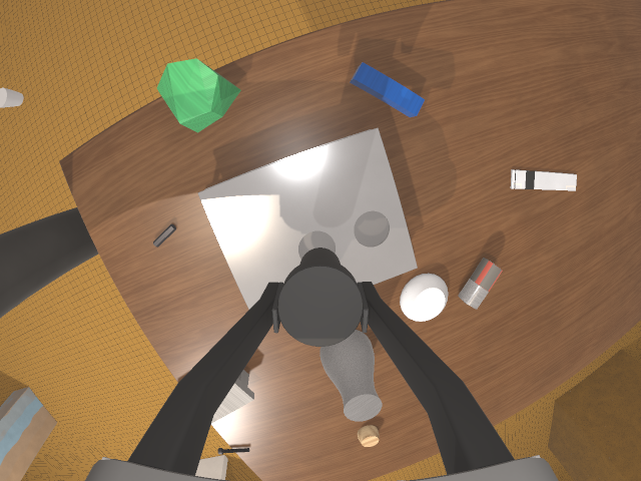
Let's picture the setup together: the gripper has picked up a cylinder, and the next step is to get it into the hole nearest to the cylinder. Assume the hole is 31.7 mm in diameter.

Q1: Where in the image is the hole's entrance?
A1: [317, 249]

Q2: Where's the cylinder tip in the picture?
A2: [320, 267]

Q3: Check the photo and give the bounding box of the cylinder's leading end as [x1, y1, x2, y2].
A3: [302, 249, 337, 284]

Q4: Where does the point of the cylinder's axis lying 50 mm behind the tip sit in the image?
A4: [320, 282]

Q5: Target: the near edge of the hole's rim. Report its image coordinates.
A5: [311, 231]

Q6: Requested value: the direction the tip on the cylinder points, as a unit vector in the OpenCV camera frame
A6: [0.00, -0.11, 0.99]

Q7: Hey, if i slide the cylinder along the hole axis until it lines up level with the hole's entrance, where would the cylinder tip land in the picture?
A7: [317, 256]

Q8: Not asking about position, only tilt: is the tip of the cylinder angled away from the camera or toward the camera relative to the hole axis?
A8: Away

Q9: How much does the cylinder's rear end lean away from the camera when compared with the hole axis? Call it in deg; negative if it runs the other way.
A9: -11

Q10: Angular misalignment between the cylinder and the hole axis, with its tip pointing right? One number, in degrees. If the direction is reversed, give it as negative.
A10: 3

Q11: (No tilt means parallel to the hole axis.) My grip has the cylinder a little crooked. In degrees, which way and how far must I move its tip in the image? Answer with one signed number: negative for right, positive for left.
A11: 3°

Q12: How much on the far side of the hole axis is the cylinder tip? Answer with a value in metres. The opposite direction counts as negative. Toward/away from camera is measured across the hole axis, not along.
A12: 0.0060

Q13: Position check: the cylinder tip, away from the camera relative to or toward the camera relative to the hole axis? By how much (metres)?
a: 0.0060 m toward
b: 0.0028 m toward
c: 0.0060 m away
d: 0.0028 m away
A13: c

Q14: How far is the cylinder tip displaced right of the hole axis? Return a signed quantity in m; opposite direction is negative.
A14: -0.0017
